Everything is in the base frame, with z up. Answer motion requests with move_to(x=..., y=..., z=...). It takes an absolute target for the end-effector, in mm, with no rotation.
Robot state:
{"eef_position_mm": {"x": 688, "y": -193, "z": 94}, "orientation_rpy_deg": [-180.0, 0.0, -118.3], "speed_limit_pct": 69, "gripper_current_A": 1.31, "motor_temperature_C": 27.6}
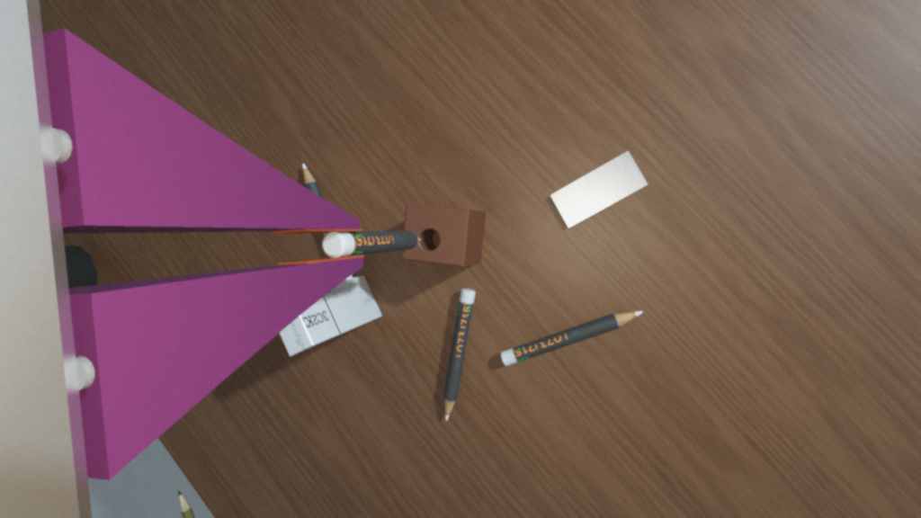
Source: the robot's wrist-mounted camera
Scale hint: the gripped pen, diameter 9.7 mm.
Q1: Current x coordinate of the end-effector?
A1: 688 mm
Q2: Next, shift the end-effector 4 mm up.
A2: move_to(x=688, y=-193, z=98)
